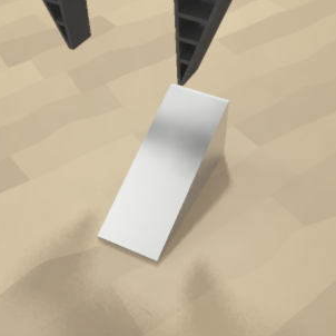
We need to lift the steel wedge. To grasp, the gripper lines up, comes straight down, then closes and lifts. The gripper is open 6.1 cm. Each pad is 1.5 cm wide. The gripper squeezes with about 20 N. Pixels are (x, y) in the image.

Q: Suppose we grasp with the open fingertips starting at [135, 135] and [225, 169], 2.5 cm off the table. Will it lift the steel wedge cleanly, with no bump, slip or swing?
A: Yes.
